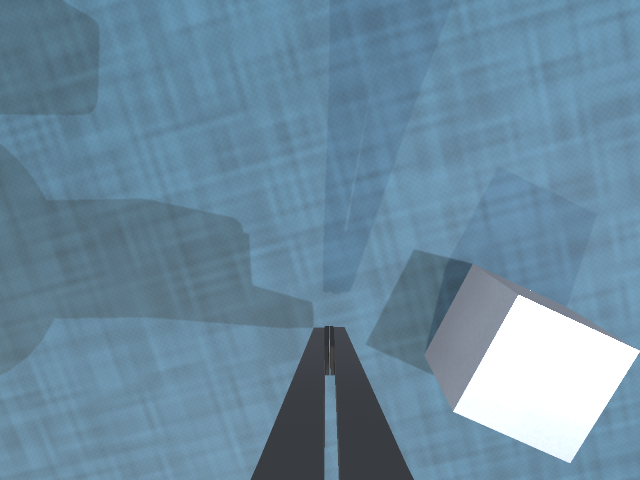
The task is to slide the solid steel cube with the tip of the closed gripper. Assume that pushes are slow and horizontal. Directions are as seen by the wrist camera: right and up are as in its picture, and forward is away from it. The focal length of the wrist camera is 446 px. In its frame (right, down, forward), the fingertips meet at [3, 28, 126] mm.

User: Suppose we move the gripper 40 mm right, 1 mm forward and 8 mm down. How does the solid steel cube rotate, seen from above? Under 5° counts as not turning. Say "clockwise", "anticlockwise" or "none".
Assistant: anticlockwise

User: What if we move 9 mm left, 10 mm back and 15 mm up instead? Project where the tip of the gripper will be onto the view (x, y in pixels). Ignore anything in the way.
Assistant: [296, 288]
